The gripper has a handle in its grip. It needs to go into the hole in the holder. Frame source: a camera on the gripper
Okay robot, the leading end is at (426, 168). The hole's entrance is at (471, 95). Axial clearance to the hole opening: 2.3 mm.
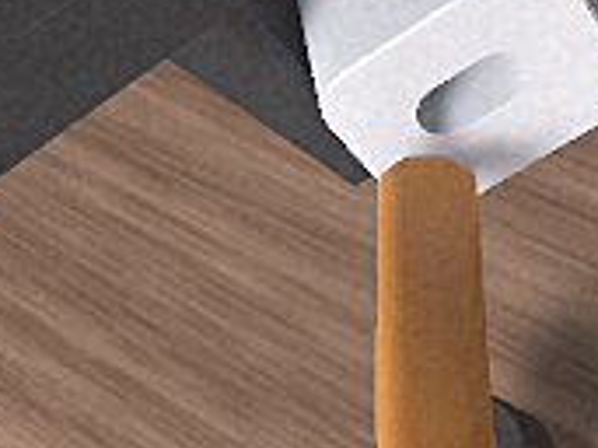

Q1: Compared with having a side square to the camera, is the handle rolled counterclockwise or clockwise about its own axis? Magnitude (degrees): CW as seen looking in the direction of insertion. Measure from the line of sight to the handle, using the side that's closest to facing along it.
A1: Clockwise, 6°
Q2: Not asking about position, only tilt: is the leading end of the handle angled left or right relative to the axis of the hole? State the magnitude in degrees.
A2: Right, 7°
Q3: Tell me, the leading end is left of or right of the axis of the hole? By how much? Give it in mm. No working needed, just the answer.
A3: Left, 7.9 mm
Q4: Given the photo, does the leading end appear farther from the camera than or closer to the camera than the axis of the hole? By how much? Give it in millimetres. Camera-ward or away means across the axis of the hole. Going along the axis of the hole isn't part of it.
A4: Farther, 7.3 mm
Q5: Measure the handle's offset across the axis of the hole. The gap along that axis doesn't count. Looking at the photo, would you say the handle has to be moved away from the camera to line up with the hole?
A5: No
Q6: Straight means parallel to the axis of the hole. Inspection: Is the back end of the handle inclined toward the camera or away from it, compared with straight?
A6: The back end is inclined 12° toward the camera.
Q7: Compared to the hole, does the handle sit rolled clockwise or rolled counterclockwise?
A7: Clockwise
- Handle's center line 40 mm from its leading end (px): (433, 374)
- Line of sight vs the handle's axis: 34°
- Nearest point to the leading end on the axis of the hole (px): (474, 107)
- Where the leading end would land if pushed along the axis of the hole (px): (423, 155)
